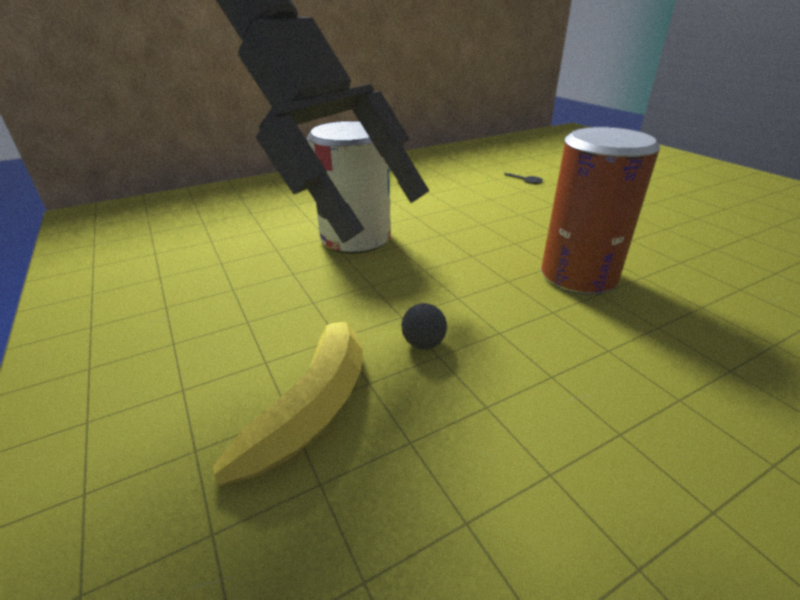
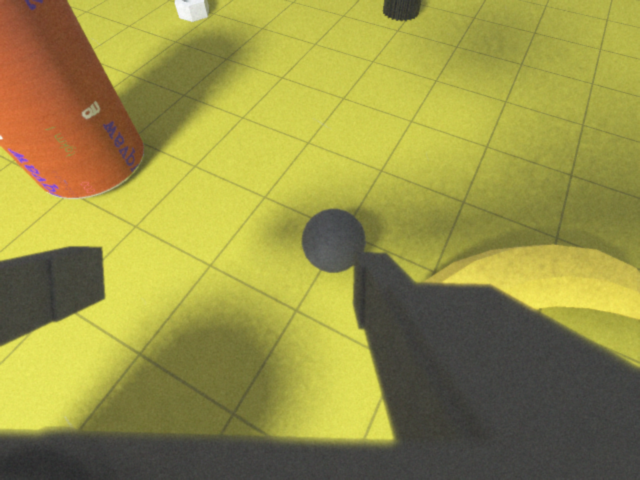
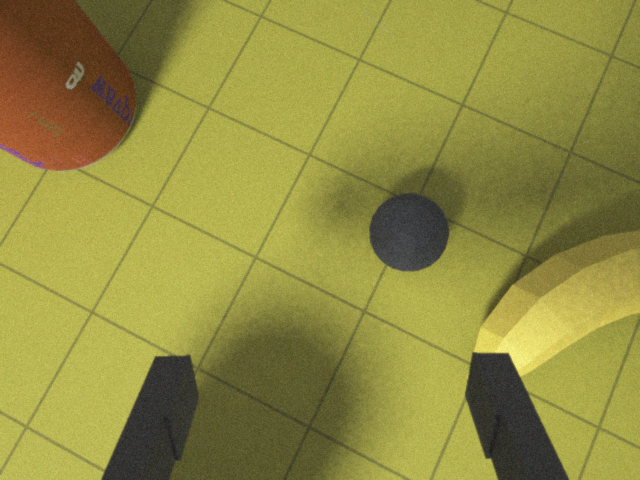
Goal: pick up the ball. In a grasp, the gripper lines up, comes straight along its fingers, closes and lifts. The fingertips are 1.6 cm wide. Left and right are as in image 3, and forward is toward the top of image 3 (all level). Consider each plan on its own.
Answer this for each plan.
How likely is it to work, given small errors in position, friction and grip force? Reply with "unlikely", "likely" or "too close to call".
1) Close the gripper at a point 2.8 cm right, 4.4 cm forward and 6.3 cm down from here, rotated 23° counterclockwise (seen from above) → likely
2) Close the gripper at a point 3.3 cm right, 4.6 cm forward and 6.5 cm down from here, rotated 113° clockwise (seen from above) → likely
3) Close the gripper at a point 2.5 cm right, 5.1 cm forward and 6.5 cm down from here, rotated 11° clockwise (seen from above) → likely
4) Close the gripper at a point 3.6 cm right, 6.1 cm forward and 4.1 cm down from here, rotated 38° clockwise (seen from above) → unlikely
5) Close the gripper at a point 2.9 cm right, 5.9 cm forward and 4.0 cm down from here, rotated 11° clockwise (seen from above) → unlikely
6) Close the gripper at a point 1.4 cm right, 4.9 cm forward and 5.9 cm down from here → too close to call
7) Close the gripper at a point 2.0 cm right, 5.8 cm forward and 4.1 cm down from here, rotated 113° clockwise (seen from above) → unlikely
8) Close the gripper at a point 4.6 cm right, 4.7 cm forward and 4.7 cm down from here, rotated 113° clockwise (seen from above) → unlikely
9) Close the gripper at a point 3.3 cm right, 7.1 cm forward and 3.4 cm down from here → unlikely
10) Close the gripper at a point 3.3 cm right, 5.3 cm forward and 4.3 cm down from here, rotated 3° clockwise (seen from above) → unlikely
